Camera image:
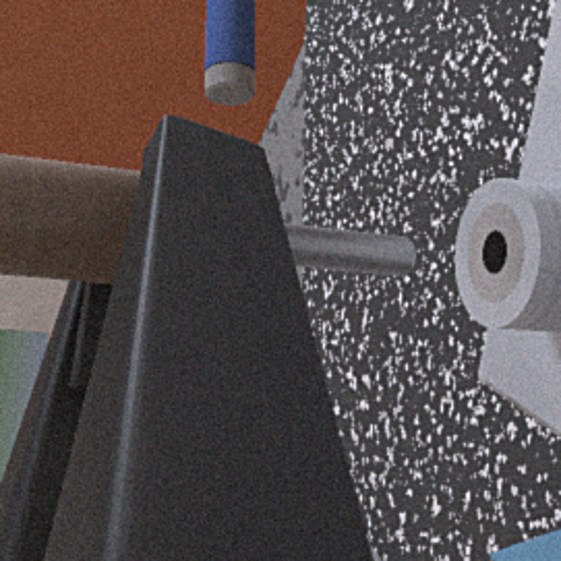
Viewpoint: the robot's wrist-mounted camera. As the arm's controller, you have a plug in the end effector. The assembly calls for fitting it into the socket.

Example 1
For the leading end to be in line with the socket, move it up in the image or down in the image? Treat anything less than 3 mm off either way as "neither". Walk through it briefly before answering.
Leading end at (409, 257), socket at (495, 252)
Gap along the axis ≈ 7.9 mm
Pushed straight in, it lands at (475, 263)
Its miss has a component of 12.9 px down in the image
Scale that way ≈ 9.87 px/mm
Offset = 12.9 / 9.87 = 1.3 mm
Final answer: neither

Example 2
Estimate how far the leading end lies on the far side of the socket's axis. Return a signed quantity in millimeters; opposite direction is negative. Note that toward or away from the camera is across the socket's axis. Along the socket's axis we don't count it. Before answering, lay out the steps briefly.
Leading end at (409, 257), socket at (495, 252)
Gap along the axis ≈ 7.9 mm
Pushed straight in, it lands at (475, 263)
Its miss has a component of 18.4 px away from the camera
Scale that way ≈ 5.49 px/mm
Offset = 18.4 / 5.49 = 3.4 mm
Final answer: 3.4
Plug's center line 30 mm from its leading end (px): (116, 226)
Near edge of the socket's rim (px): (507, 253)
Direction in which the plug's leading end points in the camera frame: [0.92, 0.15, 0.37]
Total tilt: 3 deg
